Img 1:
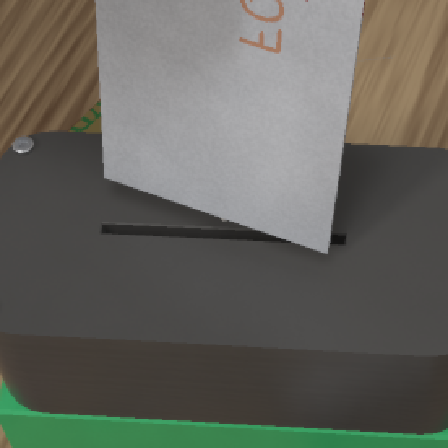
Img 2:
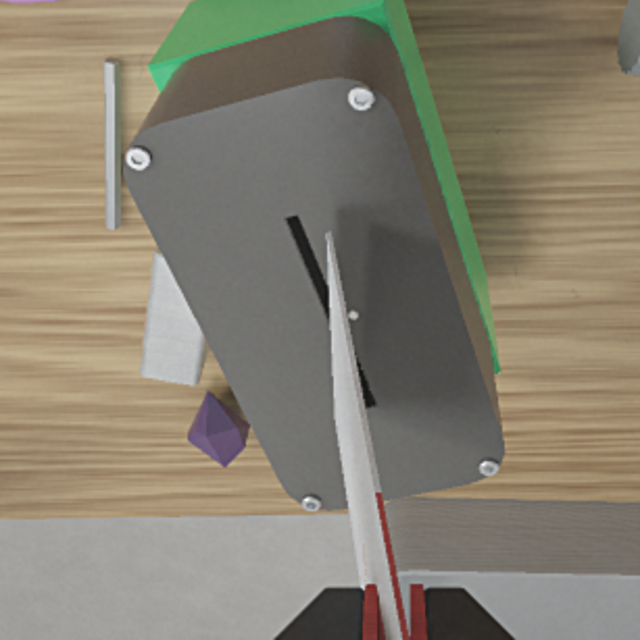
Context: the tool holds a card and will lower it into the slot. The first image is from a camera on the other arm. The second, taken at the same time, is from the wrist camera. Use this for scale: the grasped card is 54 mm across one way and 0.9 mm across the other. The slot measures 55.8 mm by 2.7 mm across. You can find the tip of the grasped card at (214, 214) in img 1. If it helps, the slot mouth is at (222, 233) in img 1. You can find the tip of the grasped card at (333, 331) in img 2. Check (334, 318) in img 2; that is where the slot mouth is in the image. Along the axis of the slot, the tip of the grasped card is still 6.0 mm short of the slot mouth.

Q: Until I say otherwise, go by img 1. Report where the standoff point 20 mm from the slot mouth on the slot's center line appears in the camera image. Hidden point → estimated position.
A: (214, 176)

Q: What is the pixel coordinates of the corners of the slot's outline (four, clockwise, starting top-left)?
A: (102, 222), (345, 234), (344, 244), (100, 232)

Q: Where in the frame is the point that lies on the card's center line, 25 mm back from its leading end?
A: (218, 126)

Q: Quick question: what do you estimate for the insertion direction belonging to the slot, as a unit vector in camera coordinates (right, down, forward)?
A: [0.03, 0.46, 0.89]

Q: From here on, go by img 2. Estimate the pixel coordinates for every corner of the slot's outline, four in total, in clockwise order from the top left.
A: (285, 218), (297, 215), (376, 406), (365, 408)

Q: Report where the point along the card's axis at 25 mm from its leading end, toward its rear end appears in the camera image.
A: (348, 422)

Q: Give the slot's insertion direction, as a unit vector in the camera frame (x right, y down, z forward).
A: [0.00, -0.47, 0.88]

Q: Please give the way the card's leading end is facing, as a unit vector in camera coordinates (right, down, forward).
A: [-0.18, -0.52, 0.84]

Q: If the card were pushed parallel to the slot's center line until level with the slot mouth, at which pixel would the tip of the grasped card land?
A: (334, 314)

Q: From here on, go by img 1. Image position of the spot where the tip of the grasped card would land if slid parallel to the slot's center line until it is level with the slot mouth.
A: (217, 231)

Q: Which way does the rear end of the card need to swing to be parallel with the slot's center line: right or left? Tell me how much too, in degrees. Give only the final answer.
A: 8° left

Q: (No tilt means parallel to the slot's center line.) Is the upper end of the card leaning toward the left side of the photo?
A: No

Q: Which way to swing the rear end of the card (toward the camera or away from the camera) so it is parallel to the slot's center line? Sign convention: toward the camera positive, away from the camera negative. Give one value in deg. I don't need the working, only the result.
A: +7

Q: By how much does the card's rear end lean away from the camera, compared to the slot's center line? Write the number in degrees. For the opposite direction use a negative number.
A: +7

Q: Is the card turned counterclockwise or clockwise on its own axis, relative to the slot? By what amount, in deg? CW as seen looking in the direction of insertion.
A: 16° clockwise

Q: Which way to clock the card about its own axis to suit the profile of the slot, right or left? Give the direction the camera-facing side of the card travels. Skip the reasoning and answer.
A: right

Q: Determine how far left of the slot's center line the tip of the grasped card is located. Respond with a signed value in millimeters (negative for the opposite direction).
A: +1.1

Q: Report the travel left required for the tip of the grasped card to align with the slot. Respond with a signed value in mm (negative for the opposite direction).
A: -1.1
